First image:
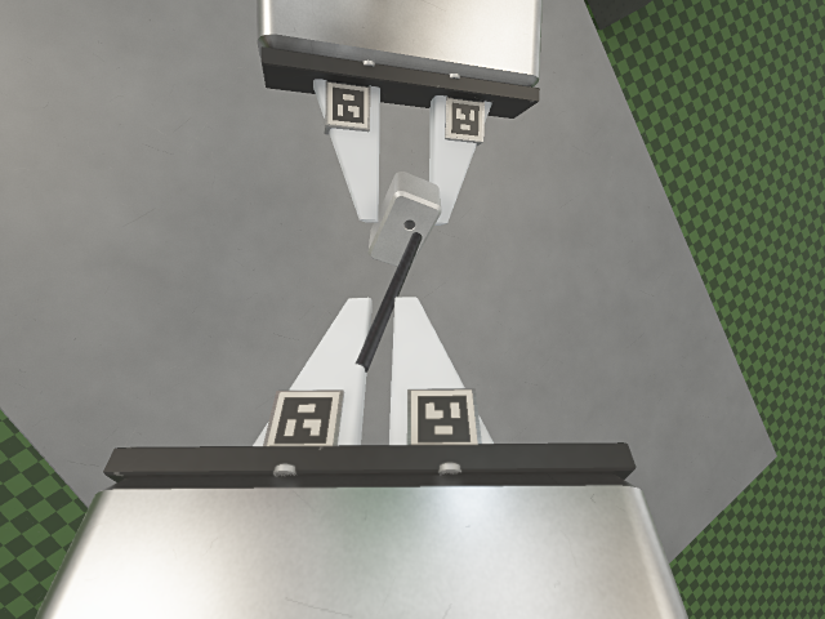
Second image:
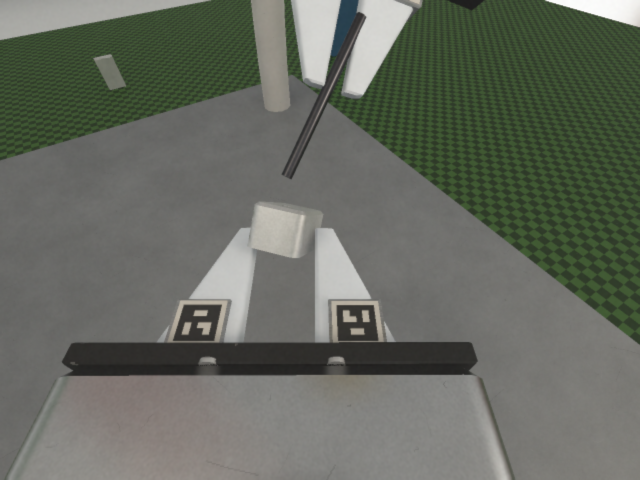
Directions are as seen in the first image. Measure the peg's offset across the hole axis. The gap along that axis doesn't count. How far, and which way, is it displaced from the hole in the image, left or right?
3 mm right

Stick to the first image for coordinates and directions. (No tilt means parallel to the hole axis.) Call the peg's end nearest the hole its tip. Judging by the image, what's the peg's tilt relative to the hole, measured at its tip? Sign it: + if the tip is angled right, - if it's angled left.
14°

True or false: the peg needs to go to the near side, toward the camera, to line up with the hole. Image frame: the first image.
False
